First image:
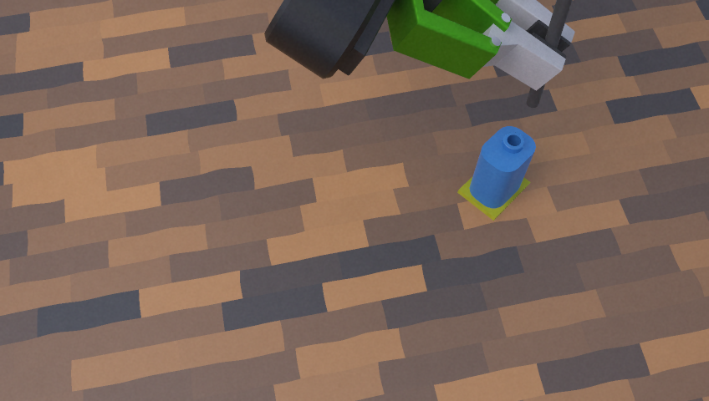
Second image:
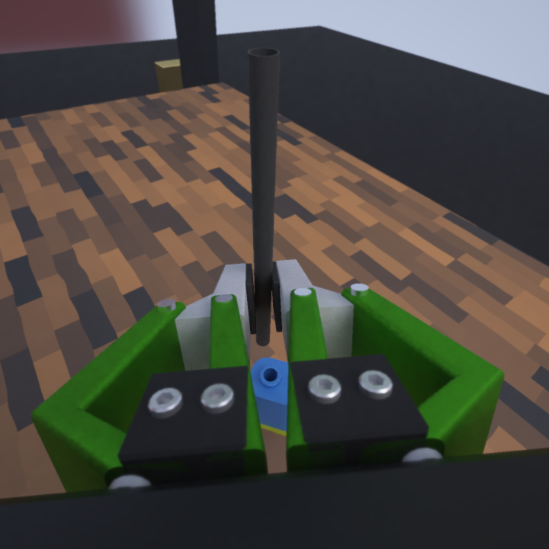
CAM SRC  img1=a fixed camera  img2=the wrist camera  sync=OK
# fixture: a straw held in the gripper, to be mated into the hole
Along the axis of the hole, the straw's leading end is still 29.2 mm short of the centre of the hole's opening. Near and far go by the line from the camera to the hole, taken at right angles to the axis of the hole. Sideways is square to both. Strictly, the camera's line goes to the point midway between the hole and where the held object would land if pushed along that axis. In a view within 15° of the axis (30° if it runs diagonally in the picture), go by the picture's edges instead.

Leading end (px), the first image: [532, 102]
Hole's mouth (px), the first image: [514, 140]
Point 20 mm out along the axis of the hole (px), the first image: [522, 117]
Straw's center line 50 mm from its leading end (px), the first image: [554, 32]
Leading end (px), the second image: [262, 340]
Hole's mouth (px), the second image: [270, 374]
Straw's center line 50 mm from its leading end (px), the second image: [263, 261]
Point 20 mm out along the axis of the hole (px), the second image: [269, 354]
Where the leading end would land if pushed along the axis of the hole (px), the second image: [264, 371]
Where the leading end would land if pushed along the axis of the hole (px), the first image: [519, 137]

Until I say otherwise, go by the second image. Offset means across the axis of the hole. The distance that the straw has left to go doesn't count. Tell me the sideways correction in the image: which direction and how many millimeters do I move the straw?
Right, 2.9 mm

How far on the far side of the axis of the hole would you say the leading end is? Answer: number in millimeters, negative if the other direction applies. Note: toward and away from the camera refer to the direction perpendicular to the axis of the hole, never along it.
+2.0

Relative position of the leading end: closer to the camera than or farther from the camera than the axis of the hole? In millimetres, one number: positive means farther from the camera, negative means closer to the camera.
+2.0

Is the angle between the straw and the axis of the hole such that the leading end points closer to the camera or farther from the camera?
Farther

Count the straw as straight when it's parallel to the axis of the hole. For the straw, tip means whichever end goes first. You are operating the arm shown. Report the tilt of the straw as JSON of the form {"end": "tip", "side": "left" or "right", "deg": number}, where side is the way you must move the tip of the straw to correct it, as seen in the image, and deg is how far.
{"end": "tip", "side": "right", "deg": 2}

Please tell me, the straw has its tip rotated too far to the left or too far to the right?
Too far to the left.

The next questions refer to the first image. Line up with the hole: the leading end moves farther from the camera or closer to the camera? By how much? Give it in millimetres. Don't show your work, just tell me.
Closer, 2.9 mm

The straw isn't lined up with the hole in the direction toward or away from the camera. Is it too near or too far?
Too far
